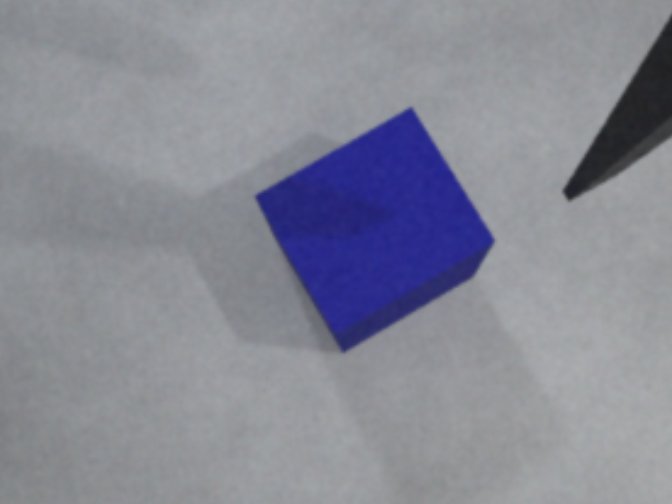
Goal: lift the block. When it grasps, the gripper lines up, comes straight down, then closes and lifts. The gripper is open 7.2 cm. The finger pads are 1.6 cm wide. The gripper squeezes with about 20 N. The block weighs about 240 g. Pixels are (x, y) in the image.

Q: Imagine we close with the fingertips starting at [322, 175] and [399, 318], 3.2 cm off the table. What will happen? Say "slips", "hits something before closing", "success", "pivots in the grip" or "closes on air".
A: success
